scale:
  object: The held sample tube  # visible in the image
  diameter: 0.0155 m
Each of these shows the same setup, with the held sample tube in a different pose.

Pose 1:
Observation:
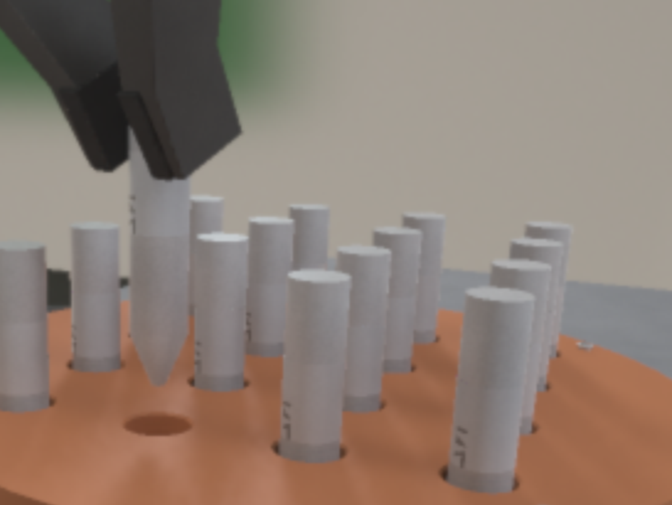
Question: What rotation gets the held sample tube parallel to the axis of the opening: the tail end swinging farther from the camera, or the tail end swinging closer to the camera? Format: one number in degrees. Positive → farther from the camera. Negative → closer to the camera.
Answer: 0
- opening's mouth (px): [157, 423]
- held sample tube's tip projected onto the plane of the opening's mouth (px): [157, 423]
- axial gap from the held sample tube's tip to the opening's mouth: 11.3 mm

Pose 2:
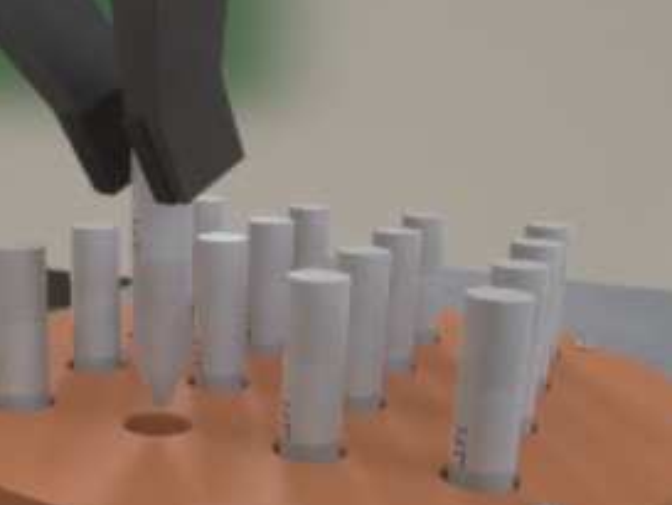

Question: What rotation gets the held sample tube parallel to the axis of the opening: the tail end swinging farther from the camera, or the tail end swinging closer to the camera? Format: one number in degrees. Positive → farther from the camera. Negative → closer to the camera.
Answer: 0
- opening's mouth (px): [157, 423]
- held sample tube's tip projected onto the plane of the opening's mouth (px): [160, 425]
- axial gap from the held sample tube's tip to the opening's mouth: 5.5 mm

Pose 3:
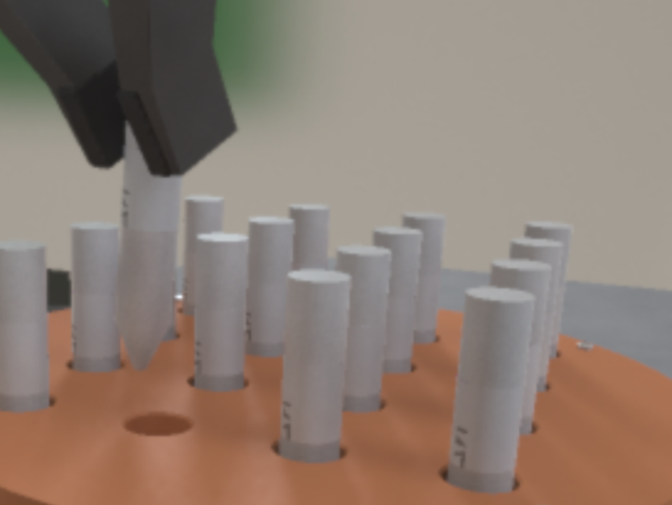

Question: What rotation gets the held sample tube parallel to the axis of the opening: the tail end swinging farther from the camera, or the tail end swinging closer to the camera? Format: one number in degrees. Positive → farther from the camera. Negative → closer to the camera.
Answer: 4
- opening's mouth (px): [157, 423]
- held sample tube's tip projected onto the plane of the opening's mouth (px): [139, 407]
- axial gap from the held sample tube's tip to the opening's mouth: 11.6 mm

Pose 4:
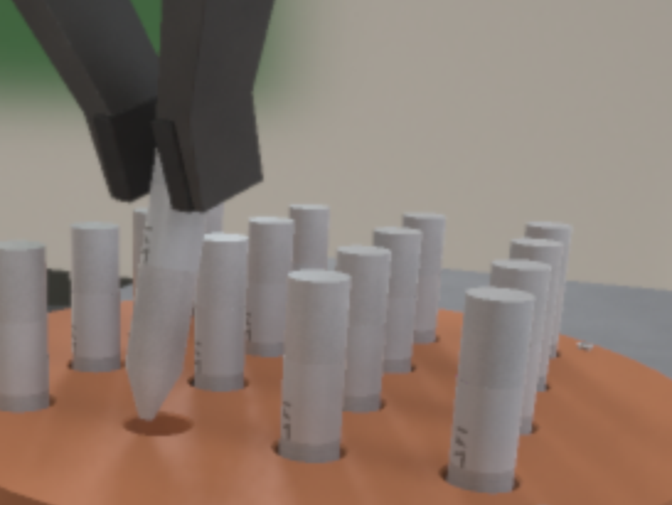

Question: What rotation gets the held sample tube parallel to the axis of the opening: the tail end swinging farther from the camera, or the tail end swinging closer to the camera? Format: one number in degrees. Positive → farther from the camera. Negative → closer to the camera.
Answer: -7
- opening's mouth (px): [157, 423]
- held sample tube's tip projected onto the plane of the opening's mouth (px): [145, 427]
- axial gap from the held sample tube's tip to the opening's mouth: 2.6 mm
